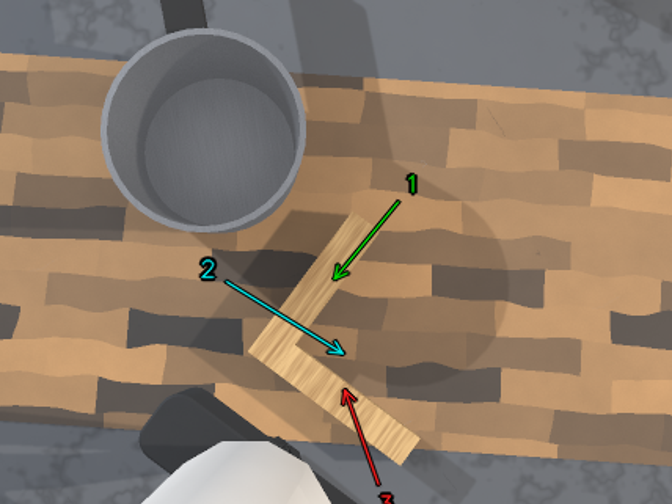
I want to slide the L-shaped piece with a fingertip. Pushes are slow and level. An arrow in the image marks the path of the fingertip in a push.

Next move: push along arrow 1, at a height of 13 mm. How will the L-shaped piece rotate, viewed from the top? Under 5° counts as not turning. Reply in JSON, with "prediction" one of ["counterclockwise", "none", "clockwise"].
{"prediction": "counterclockwise"}

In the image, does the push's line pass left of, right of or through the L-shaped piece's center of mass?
Left of it

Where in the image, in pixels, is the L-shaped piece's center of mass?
(329, 344)

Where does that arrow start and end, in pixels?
From (398, 201) to (334, 278)
